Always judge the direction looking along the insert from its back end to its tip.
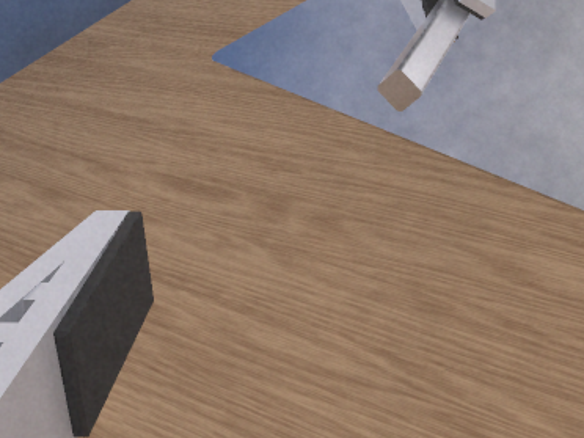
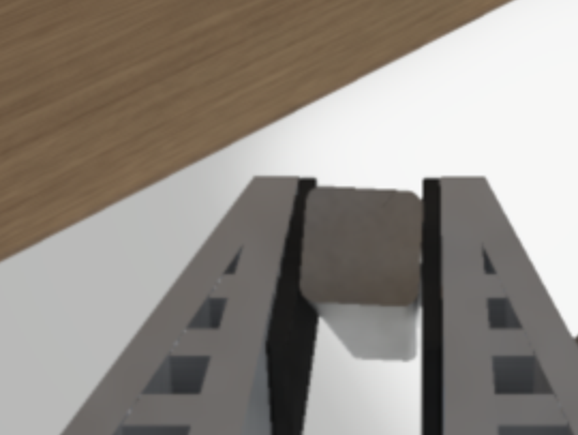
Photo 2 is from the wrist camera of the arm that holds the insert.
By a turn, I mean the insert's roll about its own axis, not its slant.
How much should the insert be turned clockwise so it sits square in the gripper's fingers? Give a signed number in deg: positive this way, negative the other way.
-3
